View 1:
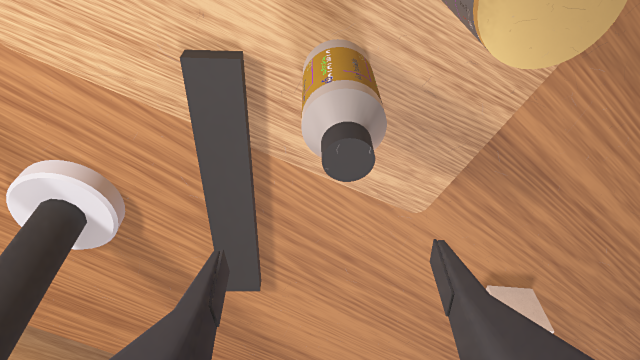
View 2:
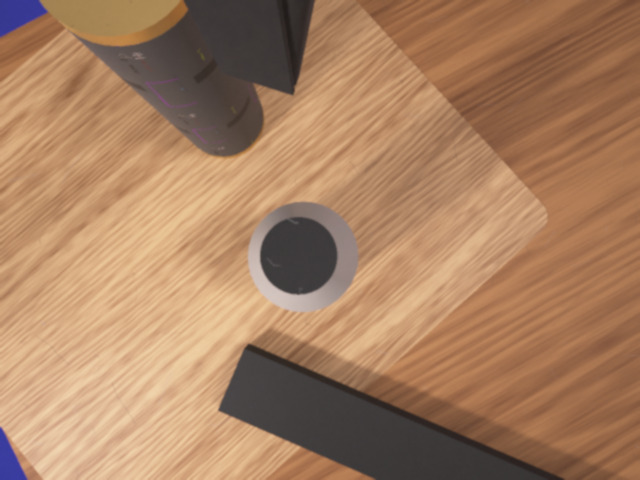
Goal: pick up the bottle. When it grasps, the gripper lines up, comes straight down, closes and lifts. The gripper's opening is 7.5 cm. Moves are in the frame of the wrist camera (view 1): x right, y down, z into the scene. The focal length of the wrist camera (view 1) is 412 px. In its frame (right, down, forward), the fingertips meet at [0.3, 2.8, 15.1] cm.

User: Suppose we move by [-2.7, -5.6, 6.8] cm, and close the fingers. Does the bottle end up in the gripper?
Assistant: No

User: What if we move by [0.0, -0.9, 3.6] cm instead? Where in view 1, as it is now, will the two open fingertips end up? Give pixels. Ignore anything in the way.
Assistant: [244, 223] and [409, 215]

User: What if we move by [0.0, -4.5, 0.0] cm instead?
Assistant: [226, 137] and [431, 127]

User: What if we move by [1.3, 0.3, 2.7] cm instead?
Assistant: [270, 254] and [443, 246]
